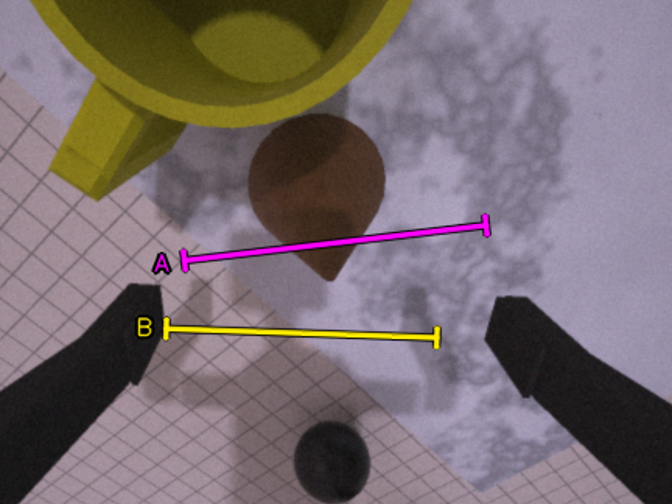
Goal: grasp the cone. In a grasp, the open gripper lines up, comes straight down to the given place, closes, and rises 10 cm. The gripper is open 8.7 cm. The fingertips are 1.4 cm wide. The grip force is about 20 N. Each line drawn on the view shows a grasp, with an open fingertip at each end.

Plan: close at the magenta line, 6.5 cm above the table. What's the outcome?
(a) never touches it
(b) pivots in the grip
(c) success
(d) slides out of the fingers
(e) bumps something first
c
